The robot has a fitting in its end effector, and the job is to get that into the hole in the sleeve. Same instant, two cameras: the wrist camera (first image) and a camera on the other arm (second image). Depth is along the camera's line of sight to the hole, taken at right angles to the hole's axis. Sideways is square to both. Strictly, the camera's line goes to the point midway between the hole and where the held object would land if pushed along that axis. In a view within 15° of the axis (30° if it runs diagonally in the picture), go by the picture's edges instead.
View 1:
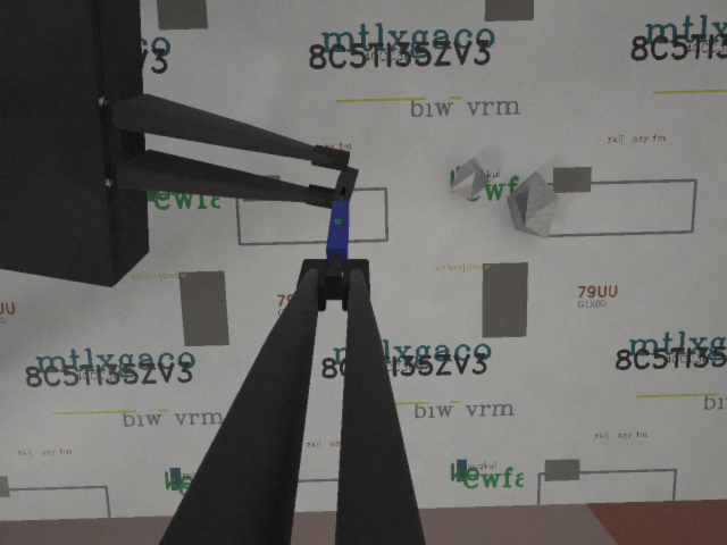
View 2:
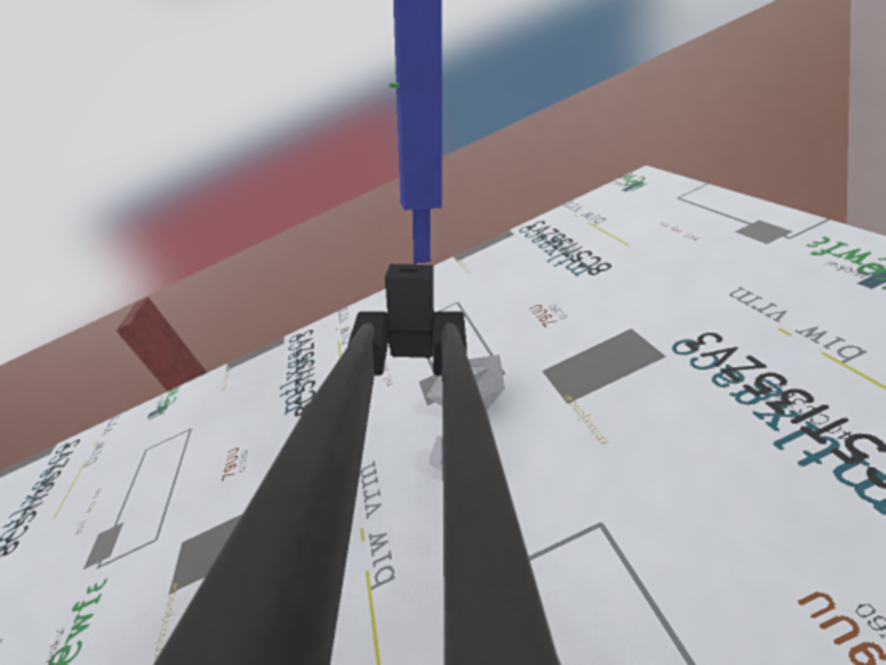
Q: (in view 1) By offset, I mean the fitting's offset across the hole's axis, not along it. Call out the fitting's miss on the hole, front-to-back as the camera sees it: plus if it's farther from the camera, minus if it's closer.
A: +3 mm
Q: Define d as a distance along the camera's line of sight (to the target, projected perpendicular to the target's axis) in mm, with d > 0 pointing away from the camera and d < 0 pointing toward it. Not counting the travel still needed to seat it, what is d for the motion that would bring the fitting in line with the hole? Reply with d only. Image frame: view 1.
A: -3
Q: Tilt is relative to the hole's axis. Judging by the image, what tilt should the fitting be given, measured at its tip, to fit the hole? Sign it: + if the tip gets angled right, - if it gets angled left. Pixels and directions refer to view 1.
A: 5°
